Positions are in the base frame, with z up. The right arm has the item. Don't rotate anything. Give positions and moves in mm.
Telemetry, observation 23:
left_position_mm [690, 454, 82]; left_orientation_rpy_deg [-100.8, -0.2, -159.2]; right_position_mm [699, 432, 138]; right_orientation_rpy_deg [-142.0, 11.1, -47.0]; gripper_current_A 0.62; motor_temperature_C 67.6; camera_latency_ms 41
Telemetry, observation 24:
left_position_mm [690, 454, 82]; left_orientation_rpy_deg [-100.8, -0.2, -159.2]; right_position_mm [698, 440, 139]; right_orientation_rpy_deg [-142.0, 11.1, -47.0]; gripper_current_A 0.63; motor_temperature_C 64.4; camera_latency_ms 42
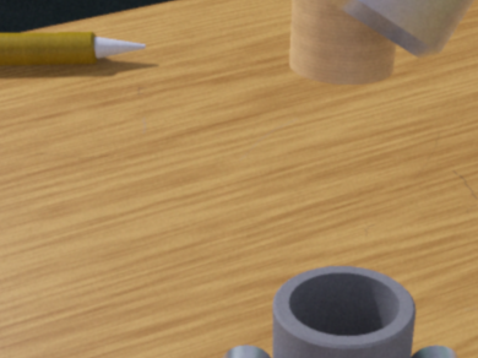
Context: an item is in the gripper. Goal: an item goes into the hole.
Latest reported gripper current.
0.63 A
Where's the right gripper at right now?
[698, 440, 139]
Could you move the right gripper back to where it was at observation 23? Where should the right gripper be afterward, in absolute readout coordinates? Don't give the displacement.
[699, 432, 138]
